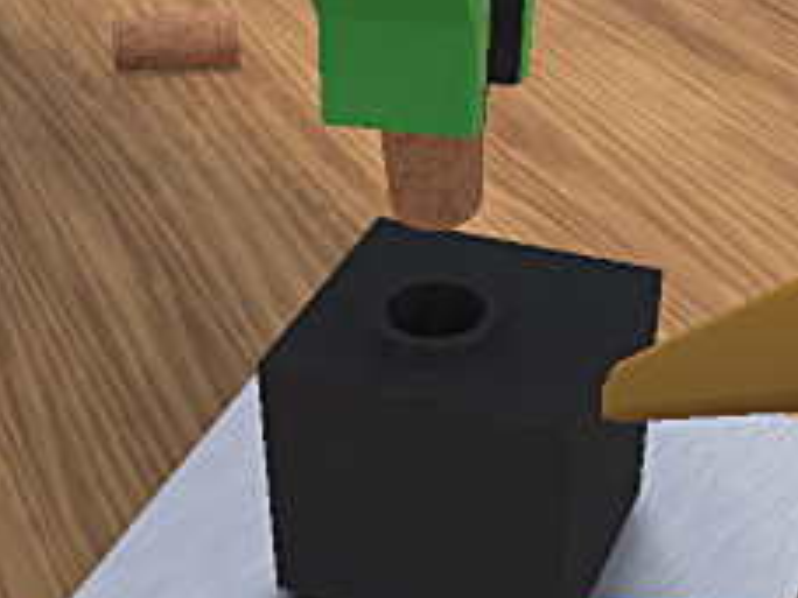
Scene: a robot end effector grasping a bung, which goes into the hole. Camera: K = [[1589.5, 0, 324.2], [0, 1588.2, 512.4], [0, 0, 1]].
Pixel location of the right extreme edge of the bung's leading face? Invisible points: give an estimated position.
[483, 195]

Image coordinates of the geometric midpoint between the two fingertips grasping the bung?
[430, 97]

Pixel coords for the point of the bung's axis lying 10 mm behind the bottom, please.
[433, 149]

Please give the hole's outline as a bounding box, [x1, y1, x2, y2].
[384, 282, 486, 338]

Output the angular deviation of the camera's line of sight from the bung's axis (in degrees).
46 deg

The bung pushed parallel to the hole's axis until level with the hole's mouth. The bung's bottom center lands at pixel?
[437, 305]

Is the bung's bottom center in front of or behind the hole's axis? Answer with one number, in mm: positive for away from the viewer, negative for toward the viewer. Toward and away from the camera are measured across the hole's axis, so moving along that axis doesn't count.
1.1

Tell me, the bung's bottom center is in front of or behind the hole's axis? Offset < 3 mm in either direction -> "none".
none

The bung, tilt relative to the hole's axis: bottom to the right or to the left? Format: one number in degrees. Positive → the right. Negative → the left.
3

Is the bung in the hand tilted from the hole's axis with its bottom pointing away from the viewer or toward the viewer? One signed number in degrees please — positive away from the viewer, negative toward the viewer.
15
